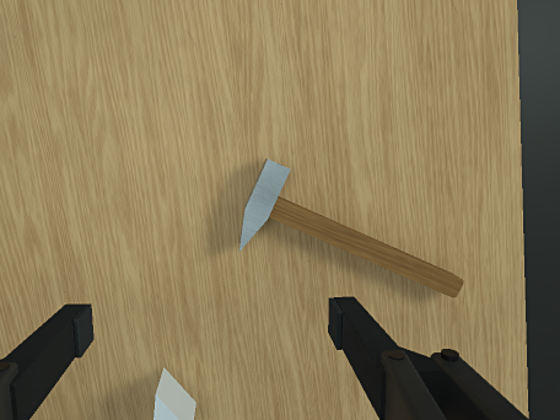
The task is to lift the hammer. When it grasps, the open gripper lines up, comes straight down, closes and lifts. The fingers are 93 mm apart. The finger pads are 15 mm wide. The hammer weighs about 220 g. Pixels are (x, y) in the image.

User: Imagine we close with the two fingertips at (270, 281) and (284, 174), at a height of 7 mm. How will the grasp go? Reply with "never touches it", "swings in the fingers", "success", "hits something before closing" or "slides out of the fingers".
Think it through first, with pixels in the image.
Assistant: Way in: a finger hits the hammer at (287, 175).
Answer: hits something before closing
